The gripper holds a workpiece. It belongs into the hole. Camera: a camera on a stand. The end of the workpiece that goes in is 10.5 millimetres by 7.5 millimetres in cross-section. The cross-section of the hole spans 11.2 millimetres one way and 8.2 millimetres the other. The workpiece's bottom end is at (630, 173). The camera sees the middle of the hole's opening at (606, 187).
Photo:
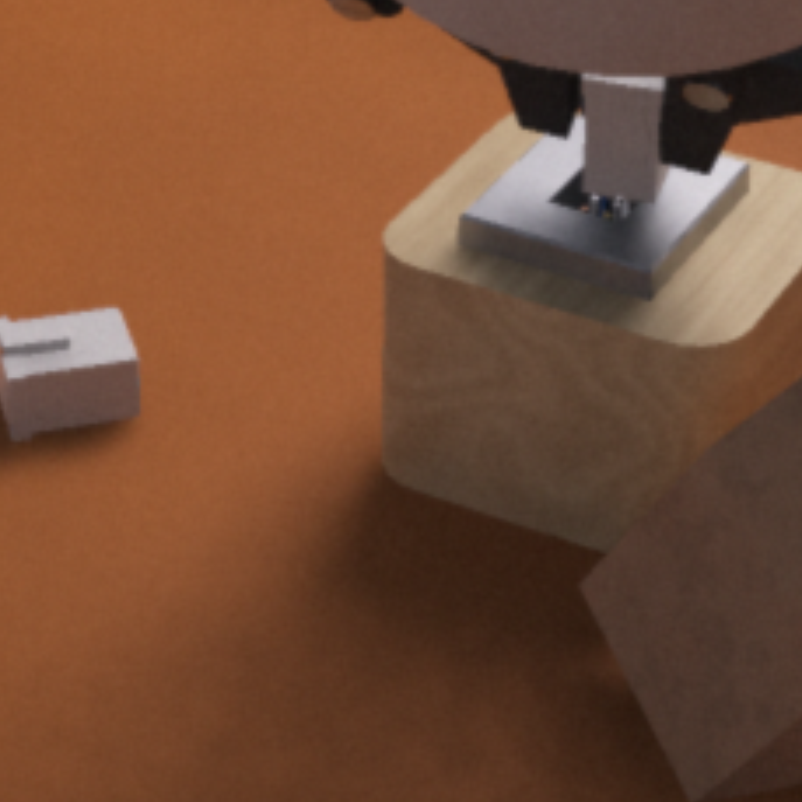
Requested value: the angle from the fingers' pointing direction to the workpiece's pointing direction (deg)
29
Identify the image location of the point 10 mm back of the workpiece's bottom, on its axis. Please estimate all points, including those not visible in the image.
(634, 89)
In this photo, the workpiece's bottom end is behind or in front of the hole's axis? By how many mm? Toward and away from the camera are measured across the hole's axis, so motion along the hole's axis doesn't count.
1.0 mm in front
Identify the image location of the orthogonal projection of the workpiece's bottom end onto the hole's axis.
(608, 166)
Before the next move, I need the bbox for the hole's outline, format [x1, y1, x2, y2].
[547, 154, 665, 222]
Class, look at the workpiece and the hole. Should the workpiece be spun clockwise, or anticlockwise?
clockwise
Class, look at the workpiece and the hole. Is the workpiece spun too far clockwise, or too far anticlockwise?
anticlockwise
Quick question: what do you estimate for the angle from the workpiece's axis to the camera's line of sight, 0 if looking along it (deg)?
57
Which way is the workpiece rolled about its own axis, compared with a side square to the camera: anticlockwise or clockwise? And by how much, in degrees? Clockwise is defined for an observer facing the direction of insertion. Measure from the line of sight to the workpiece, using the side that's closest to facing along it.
12° clockwise
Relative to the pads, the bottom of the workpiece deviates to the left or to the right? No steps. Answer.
Right
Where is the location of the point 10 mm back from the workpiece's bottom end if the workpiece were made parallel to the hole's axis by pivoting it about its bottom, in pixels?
(635, 86)
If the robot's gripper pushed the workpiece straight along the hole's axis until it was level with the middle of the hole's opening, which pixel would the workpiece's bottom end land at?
(629, 194)
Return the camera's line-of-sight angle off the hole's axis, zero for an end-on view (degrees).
60
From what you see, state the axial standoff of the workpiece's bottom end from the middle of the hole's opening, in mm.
2.5
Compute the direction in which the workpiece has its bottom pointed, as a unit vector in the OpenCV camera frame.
[-0.01, 0.80, 0.59]
